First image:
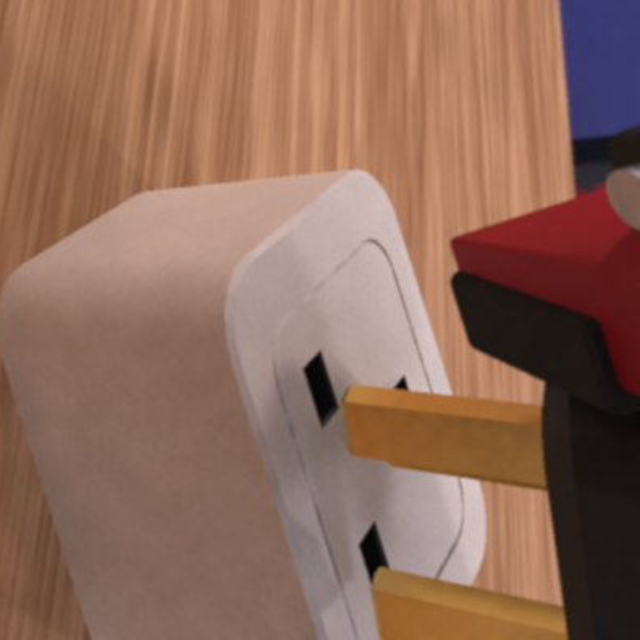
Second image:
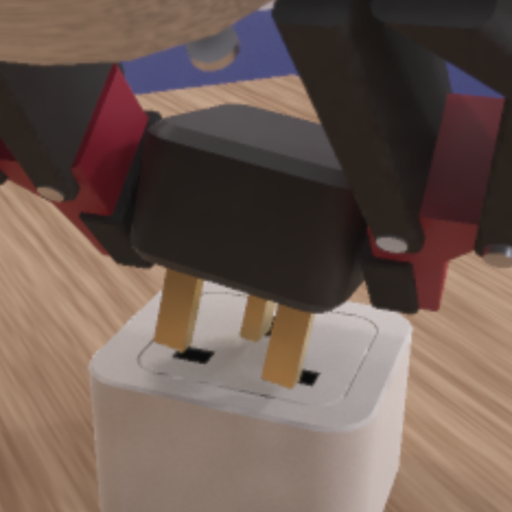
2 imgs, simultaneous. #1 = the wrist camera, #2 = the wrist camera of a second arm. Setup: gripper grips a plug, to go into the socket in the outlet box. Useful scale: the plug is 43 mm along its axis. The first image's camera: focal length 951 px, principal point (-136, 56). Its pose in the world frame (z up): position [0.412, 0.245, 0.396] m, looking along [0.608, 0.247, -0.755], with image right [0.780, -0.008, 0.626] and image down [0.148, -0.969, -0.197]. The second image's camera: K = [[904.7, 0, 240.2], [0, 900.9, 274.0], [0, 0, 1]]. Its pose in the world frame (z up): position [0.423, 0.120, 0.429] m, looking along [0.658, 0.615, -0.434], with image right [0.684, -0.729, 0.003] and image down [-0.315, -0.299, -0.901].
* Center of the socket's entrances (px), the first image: (377, 436)
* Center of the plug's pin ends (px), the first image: (377, 465)
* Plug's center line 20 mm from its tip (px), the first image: (587, 499)
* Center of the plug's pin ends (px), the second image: (241, 346)
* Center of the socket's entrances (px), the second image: (261, 342)
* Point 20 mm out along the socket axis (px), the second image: (262, 254)
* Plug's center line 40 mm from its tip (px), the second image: (284, 150)
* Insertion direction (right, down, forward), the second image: [0.00, 0.90, 0.43]
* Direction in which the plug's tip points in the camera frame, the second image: [-0.20, 0.92, 0.33]
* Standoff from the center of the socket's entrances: 3.3 mm
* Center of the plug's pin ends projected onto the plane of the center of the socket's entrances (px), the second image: (241, 361)
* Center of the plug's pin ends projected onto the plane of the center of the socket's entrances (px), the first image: (349, 462)
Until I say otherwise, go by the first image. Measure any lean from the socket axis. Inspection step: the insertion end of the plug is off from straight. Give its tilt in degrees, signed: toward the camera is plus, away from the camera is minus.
12°
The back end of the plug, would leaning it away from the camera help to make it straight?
No
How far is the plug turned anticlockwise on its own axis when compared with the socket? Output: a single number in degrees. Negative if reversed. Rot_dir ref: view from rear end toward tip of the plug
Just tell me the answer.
0
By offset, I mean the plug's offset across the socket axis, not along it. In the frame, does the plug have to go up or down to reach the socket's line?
It has to go up in the frame.
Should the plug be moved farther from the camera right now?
Yes
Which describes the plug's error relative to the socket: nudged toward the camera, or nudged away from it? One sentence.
It's nudged toward the camera.
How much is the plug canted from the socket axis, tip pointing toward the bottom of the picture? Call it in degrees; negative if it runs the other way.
-2
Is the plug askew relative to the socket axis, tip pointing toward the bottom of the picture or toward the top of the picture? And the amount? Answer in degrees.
Up, 2 degrees
